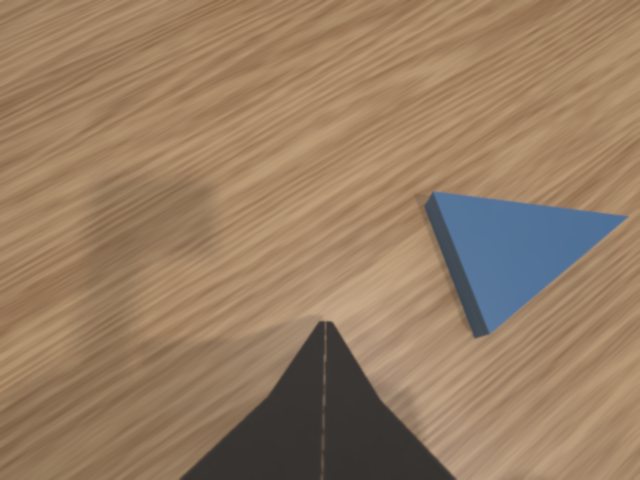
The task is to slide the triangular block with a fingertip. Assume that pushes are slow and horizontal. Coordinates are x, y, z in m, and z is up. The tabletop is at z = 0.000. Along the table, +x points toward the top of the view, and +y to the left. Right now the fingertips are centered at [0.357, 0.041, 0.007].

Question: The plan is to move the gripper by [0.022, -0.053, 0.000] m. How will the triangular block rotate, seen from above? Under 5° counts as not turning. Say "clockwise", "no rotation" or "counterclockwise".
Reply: no rotation

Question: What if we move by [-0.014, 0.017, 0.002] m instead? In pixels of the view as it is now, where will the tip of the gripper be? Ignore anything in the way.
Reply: [270, 370]
